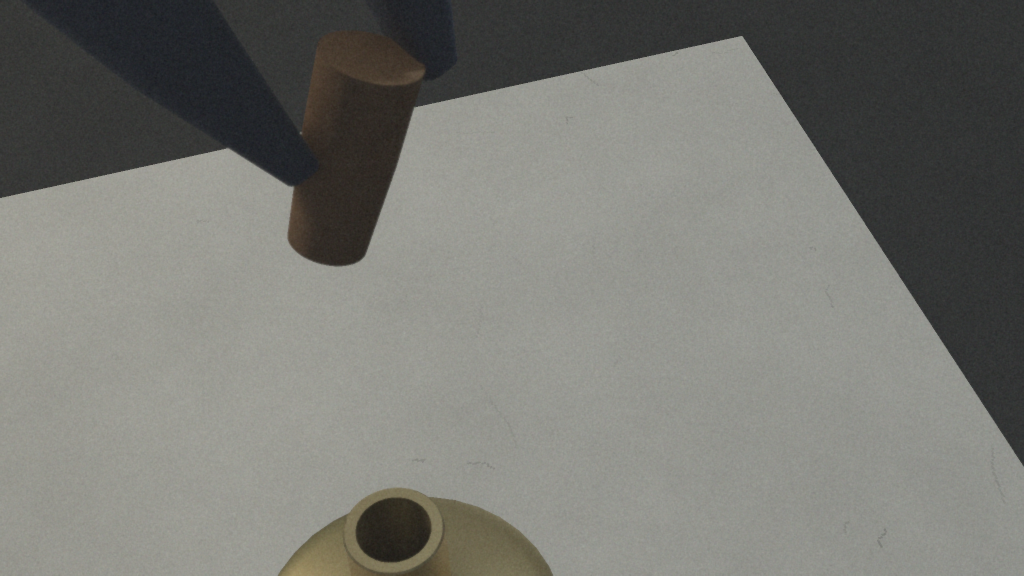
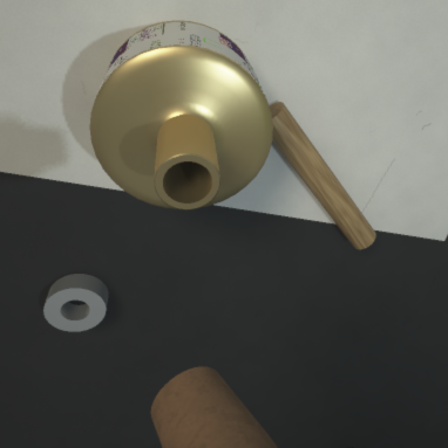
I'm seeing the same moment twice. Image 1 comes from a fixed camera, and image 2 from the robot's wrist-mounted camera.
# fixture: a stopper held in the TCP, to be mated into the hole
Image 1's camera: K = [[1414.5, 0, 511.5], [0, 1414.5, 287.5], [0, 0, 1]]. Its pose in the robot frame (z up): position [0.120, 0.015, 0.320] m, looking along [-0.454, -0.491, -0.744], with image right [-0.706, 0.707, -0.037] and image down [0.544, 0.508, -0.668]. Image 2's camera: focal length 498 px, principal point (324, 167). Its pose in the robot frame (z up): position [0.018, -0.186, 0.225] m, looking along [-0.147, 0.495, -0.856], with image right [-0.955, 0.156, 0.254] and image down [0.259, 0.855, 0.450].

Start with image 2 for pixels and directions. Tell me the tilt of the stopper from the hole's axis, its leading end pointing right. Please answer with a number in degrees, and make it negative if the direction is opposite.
-22
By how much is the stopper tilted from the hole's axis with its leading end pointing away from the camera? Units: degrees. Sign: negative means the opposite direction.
2
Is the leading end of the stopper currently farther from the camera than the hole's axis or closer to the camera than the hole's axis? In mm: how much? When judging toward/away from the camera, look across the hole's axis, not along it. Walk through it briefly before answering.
Image 2: leading end at (187, 397), hole at (187, 182)
Image 1: leading end at (327, 242), hole at (393, 529)
Let g be the gap along the axis, d the offset away from image 2's camera, and s the offset to the right in image 2
s ≈ -1.5 mm
In image 2 it looks 36.4 mm out along the axis: 0.48 g + 0.88 d + 0.01 s = 36.4
In image 1 it looks 44.6 mm out along the axis: 0.54 g - 0.8 d + 0.26 s = 44.6
Solving: g = 80.0 mm, d = -2.2 mm
Final answer: 2.2 mm closer
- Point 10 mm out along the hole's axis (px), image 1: (388, 500)
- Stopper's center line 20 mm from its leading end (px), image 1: (354, 130)
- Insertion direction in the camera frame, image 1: [0.04, 0.67, 0.74]
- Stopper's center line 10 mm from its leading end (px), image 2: (212, 442)
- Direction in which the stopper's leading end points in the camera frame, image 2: [-0.60, -0.37, 0.71]
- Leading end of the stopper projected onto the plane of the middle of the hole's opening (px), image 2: (182, 177)
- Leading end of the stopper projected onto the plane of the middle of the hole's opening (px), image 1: (382, 525)
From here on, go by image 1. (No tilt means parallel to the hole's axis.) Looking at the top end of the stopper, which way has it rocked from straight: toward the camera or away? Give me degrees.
Away from the camera, 9°
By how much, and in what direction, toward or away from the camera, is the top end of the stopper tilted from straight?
9° away from the camera
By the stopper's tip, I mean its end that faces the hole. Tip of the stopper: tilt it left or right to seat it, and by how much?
Right by 20°
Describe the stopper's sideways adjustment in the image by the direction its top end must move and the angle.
Left, 20°
